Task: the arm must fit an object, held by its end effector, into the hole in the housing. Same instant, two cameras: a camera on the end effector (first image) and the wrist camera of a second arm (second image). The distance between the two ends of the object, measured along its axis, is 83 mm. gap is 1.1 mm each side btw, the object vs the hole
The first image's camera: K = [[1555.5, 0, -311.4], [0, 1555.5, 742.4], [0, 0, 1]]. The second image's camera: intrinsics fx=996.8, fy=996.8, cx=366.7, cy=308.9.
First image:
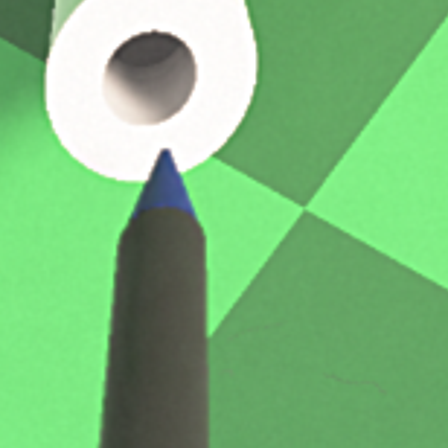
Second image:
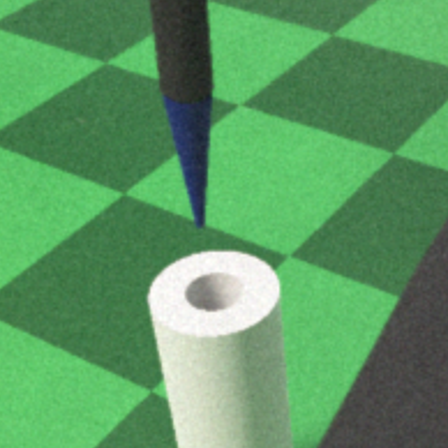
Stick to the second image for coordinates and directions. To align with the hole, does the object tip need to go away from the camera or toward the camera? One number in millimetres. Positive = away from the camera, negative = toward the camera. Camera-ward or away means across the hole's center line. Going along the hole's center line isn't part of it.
-4

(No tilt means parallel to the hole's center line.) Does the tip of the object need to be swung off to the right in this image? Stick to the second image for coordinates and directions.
Yes.

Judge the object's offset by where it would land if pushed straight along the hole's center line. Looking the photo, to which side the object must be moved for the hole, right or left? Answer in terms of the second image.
Right

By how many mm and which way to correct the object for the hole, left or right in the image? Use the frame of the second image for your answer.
1 mm right
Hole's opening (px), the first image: [149, 79]
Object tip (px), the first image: [164, 153]
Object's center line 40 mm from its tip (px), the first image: [156, 369]
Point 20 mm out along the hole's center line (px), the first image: [153, 153]
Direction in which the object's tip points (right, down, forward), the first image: [0.24, -0.63, 0.74]
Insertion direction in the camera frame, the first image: [0.21, -0.61, 0.76]
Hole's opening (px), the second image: [214, 291]
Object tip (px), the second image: [200, 225]
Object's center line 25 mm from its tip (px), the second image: [183, 49]
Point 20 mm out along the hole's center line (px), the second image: [196, 167]
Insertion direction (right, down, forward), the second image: [0.01, 0.74, 0.67]
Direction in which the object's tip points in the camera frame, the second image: [-0.03, 0.76, 0.65]
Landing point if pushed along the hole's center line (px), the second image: [207, 273]
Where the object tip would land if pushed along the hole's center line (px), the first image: [162, 123]

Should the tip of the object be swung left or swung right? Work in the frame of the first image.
It should be swung left.

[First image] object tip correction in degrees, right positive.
-2
